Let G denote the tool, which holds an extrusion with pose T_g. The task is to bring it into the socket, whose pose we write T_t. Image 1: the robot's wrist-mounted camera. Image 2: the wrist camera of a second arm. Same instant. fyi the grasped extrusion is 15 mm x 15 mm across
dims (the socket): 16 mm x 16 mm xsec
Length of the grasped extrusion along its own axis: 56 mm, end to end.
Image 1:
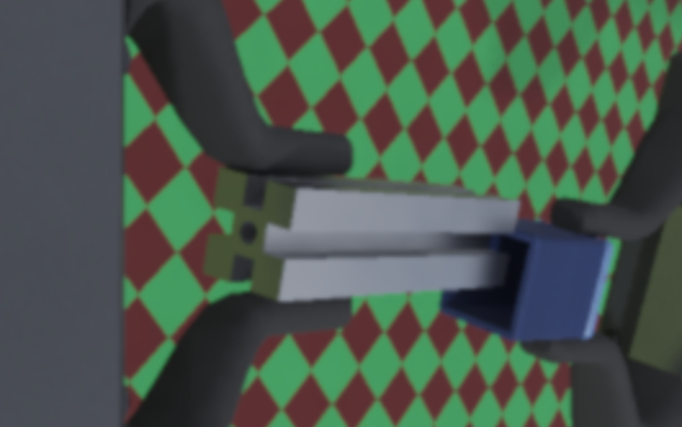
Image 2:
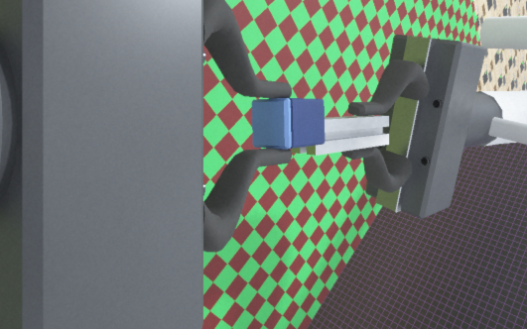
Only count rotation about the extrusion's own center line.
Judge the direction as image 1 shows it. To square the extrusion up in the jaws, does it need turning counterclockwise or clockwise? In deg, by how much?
13° counterclockwise
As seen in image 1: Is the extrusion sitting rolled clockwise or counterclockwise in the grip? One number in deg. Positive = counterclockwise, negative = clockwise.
-13
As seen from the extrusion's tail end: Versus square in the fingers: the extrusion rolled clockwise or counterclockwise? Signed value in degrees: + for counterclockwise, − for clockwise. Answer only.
-13
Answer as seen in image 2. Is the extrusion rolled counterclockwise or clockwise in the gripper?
Counterclockwise
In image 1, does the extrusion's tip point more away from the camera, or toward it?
Away
